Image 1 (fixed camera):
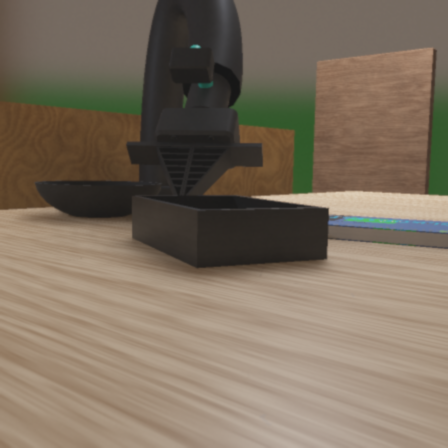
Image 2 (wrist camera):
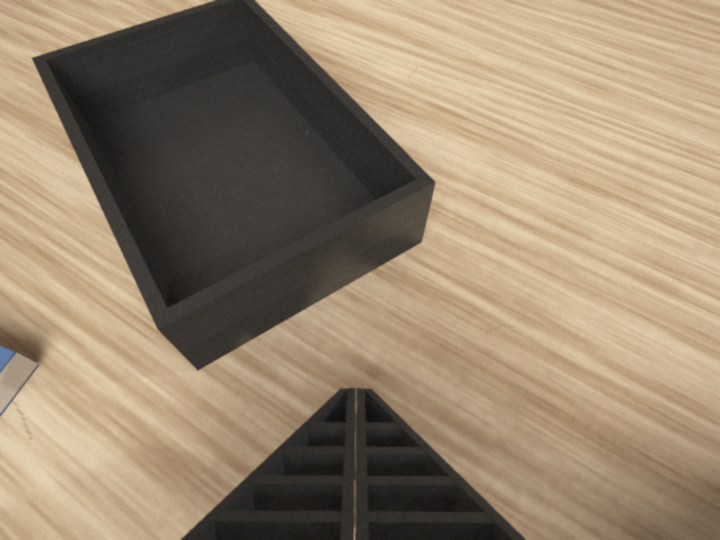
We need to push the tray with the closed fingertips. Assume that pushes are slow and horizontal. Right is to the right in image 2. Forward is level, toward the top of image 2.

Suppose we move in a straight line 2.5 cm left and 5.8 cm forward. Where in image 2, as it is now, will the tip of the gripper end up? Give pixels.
(273, 217)

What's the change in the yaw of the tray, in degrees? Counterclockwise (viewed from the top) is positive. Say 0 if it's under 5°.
0

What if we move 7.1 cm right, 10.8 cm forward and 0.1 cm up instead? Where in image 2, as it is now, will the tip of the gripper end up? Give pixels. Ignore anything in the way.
(551, 107)

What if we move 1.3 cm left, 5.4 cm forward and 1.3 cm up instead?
(308, 199)

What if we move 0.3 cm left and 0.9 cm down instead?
(343, 421)

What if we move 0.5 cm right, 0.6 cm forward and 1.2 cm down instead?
(373, 401)
